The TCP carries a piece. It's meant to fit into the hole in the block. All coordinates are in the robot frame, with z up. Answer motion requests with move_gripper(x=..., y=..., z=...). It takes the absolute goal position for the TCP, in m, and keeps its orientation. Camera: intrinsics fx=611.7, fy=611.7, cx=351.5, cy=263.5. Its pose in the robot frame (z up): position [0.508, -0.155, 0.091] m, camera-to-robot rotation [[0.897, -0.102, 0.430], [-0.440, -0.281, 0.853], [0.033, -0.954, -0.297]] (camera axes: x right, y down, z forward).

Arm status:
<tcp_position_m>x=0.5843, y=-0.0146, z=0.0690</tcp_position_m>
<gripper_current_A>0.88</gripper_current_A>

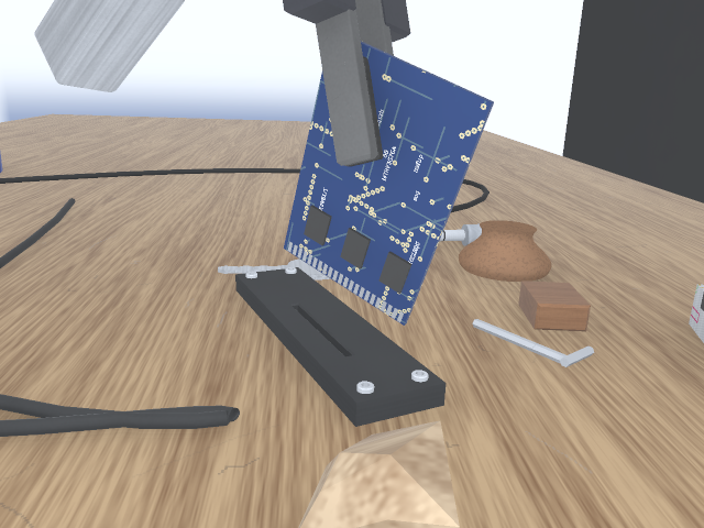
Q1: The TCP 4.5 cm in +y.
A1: move_gripper(x=0.5843, y=0.0304, z=0.0690)
